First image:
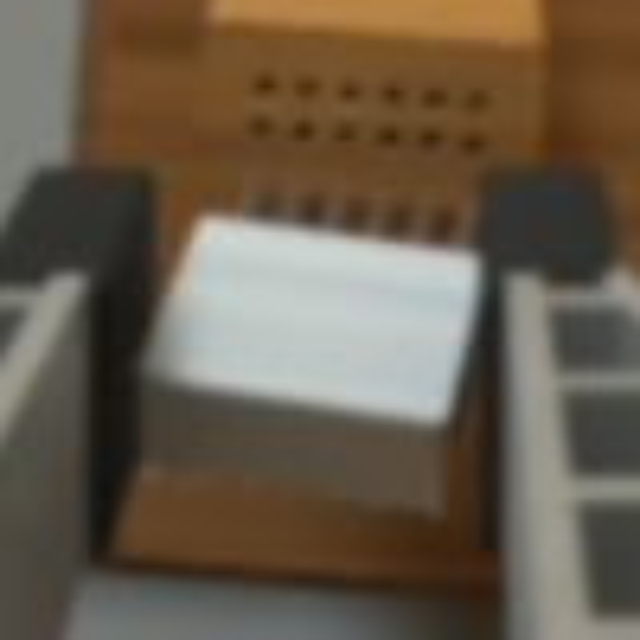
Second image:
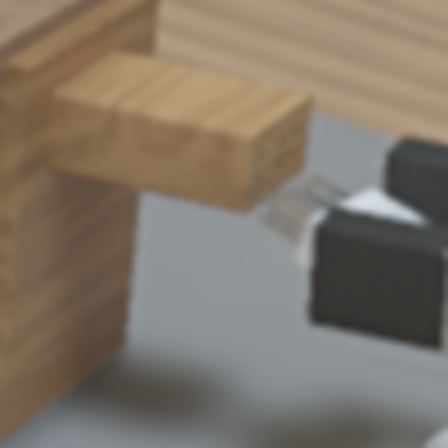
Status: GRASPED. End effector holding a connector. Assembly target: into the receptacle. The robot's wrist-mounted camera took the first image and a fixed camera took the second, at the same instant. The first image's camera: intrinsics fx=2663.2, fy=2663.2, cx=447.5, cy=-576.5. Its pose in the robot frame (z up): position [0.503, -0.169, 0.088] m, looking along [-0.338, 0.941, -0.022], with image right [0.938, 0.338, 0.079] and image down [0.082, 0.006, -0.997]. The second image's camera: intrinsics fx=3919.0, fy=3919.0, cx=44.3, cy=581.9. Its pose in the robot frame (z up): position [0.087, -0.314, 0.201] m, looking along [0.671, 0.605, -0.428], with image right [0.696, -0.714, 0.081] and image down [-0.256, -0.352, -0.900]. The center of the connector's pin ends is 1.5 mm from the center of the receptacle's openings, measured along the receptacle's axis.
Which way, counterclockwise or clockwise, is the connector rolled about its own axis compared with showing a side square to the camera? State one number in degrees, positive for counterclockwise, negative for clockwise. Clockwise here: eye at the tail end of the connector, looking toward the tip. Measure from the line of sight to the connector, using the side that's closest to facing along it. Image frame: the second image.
26
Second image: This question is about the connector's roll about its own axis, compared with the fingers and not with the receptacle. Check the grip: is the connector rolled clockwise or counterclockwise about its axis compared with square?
clockwise
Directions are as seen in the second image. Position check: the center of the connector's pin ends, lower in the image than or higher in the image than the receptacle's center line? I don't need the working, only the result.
lower
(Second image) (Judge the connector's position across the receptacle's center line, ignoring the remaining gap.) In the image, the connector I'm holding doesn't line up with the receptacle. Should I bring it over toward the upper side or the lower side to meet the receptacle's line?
upper
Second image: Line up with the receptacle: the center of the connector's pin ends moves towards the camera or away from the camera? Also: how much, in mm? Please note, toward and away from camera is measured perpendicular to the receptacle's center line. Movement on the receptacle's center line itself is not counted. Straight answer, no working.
towards, 1.9 mm
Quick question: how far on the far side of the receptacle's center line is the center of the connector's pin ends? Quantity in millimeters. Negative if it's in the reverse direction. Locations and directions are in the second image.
1.9
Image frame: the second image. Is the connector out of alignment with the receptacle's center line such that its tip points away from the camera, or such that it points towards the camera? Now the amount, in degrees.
away, 2°
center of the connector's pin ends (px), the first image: (363, 211)
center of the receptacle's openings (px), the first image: (369, 116)
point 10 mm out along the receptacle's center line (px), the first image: (364, 167)
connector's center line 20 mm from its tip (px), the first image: (293, 428)
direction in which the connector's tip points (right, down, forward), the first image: [0.15, -0.28, 0.95]
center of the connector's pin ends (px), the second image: (286, 195)
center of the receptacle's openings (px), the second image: (279, 153)
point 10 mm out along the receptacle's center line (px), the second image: (355, 170)
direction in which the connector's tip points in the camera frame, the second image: [-0.79, -0.53, 0.32]
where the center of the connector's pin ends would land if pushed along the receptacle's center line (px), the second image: (275, 193)
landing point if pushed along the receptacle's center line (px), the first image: (364, 203)
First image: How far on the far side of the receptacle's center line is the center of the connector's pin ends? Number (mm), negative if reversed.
5.2
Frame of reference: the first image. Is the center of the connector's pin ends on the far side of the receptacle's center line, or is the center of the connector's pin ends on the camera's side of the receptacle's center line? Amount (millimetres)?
far side, 5.2 mm
